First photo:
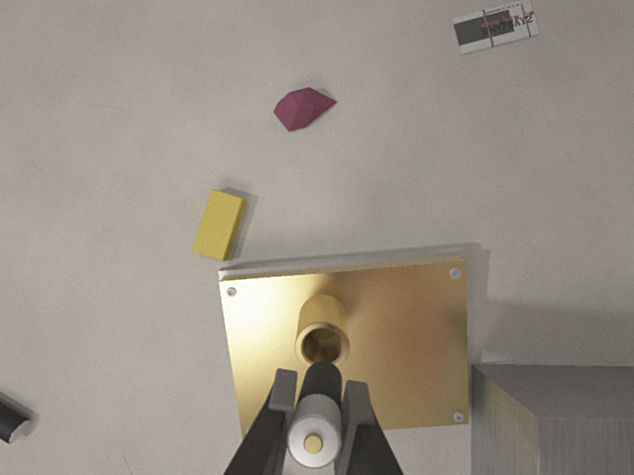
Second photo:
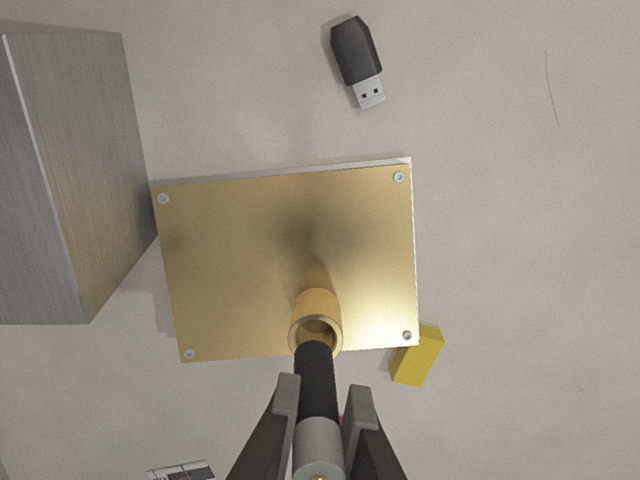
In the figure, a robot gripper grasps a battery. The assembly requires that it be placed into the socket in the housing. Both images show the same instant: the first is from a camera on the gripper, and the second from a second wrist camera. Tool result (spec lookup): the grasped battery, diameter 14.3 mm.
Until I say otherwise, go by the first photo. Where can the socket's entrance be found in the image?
[322, 347]

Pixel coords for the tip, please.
[323, 379]

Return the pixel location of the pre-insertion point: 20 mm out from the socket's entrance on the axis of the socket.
[322, 372]

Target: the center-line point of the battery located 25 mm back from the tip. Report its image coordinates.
[319, 405]

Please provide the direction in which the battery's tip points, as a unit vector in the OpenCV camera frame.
[0.07, 0.01, 1.00]

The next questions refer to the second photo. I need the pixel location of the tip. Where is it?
[313, 355]

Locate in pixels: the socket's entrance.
[315, 340]

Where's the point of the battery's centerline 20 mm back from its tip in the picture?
[315, 395]

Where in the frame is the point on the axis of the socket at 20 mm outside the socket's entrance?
[314, 363]

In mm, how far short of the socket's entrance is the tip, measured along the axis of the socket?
19 mm

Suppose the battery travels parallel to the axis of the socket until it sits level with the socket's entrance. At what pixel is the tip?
[314, 332]

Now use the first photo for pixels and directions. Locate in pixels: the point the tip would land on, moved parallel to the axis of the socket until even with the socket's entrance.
[323, 354]

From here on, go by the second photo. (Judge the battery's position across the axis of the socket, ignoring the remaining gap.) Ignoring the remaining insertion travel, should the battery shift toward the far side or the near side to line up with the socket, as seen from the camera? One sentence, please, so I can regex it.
It should shift toward the far side.

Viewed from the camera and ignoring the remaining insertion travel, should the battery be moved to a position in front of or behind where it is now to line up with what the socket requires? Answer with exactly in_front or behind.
behind

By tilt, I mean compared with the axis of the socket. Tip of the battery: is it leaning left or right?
Left.

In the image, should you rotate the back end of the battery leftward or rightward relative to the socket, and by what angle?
Leftward, 4°

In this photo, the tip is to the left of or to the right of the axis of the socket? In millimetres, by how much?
1 mm left

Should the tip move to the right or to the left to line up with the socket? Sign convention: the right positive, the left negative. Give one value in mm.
1

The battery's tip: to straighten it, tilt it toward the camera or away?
Away, by 13°.

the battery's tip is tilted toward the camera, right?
yes

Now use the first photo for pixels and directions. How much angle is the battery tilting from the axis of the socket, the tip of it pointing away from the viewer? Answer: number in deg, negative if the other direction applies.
13

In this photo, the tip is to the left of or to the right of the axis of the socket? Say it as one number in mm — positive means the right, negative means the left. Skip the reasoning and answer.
0

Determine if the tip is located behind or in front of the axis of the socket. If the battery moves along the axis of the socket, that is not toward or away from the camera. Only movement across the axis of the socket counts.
behind

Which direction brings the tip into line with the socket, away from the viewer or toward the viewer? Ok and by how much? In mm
3 mm toward
